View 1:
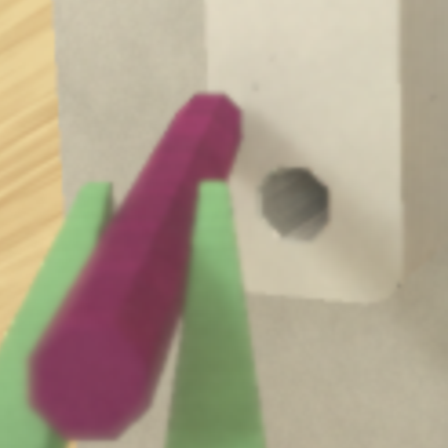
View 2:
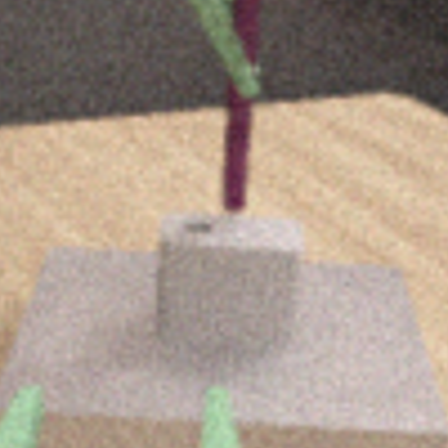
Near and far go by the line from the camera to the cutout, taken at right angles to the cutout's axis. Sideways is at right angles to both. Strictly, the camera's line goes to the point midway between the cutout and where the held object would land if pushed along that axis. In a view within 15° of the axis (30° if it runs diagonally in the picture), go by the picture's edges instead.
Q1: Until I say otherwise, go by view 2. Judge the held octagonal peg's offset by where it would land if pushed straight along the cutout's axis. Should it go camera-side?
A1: Yes.
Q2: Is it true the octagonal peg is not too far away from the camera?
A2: No
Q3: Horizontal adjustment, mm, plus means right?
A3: -10 mm
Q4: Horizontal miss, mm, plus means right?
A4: 10 mm
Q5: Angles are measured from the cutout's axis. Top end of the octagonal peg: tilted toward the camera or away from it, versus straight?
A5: Toward
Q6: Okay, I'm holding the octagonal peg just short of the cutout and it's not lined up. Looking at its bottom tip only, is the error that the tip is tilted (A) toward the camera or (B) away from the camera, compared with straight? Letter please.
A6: B
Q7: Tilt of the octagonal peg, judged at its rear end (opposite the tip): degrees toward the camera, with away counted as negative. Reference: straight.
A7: 20°
